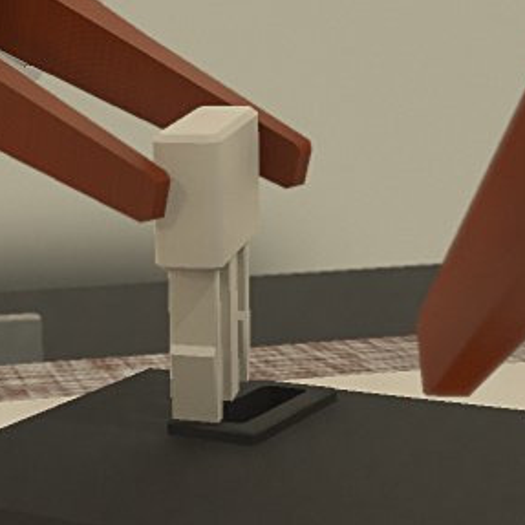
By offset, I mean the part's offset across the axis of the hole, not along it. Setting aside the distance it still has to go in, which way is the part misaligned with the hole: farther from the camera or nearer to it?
Nearer

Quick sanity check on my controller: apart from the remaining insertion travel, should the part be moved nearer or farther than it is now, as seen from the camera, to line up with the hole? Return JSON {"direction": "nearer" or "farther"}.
{"direction": "farther"}

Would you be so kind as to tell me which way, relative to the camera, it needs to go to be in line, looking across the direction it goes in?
Away from the camera

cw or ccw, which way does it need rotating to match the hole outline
cw

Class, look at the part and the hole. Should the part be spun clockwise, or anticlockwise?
clockwise

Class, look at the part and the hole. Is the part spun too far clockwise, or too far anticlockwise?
anticlockwise

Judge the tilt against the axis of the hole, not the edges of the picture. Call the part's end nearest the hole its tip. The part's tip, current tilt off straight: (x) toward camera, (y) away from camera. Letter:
y

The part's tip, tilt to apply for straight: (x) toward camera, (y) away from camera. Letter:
x

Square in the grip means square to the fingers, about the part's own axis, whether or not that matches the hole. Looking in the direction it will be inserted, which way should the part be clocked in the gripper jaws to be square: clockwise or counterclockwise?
Clockwise

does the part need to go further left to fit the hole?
no

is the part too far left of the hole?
yes
